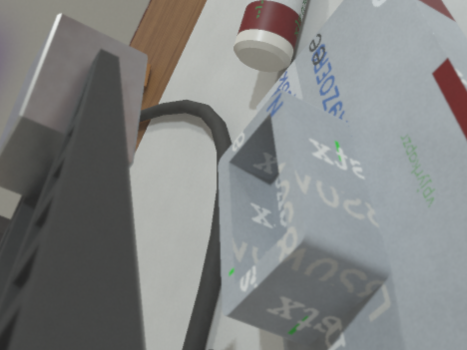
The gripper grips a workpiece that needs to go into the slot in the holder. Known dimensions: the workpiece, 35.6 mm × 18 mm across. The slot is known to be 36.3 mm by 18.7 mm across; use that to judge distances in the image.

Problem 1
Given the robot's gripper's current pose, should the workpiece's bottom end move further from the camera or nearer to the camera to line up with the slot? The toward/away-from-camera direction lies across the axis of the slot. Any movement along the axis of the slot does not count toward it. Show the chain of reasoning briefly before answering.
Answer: Leading end at [122, 132], slot at [254, 192]
Gap along the axis ≈ 32.3 mm
Pushed straight in, it lands at [250, 188]
Its miss has a component of 4.3 px further from the camera
Scale that way ≈ 1.95 px/mm
Offset = 4.3 / 1.95 = 2.2 mm
Answer: Nearer
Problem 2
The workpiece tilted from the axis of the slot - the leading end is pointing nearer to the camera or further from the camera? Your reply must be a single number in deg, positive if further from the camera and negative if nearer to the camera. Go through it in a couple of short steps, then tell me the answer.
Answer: If it were straight, the workpiece would be seen about 77° from end-on
It's seen about 77° from end-on
Its back end leans 77 - 77 = 0°
Answer: 0
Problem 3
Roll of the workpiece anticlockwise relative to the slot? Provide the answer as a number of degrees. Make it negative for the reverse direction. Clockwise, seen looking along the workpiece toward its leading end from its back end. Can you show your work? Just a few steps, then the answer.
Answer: Across its leading end, its midline runs from [105, 158] to [141, 105]
Matched to the slot, that would run from [105, 158] to [141, 105]
So it's rolled about 0°
Answer: 0
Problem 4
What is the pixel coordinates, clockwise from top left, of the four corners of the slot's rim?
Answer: [270, 112], [287, 231], [234, 285], [228, 162]
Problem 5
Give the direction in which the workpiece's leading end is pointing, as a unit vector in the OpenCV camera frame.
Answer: [0.86, 0.43, 0.27]
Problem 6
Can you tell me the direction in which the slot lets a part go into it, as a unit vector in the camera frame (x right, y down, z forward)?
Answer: [0.86, 0.43, 0.28]
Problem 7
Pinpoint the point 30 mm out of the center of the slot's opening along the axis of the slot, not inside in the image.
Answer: [133, 139]
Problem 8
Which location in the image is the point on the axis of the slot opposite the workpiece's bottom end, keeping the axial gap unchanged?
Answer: [124, 134]
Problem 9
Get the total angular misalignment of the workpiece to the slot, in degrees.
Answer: 0
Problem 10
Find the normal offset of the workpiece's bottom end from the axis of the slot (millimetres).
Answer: 2.2
